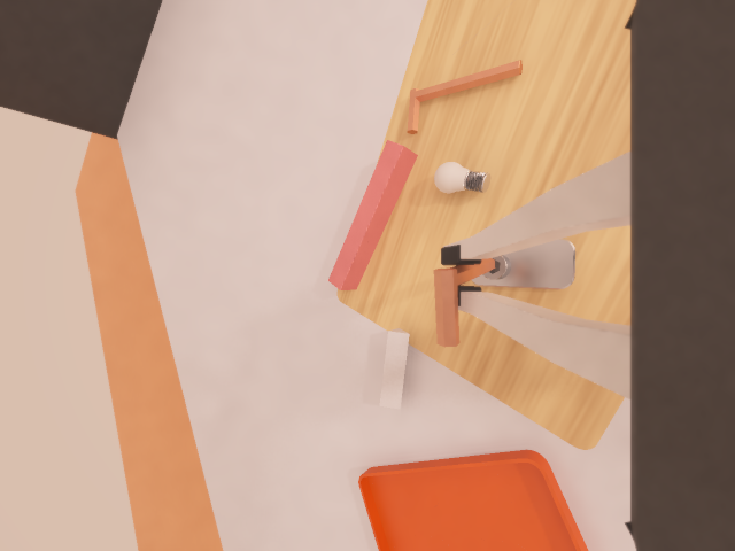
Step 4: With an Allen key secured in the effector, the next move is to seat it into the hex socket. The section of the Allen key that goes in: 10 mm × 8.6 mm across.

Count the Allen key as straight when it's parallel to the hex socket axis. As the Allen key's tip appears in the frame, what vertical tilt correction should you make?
Tip tilted down
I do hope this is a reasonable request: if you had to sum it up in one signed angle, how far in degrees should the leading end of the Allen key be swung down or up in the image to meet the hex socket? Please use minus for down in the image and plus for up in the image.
-6.8°
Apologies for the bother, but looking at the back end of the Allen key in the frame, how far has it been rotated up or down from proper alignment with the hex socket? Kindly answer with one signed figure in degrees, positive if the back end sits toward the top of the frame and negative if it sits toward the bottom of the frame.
-6.8°
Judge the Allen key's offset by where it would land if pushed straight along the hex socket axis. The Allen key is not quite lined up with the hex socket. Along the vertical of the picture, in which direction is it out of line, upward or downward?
Upward
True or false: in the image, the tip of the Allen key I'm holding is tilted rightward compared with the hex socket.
False
